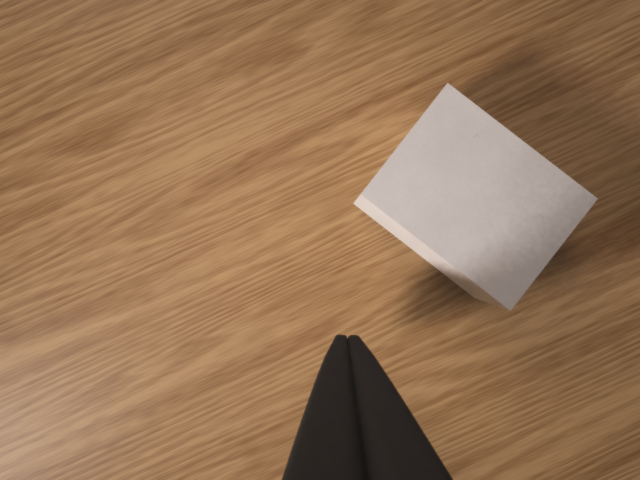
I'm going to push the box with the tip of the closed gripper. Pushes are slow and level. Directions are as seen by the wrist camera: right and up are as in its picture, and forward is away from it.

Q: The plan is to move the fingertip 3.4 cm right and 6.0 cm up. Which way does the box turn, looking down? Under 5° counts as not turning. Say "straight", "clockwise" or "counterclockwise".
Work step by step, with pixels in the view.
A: The push goes from (346, 354) to (445, 178).
In the view, it goes mostly up.
The center of mass is at (462, 201). Projected to the push's height, it's at (467, 199).
The push's line passes left of the center of mass.
Pushing up, left of the center of mass, turns it clockwise.
Answer: clockwise
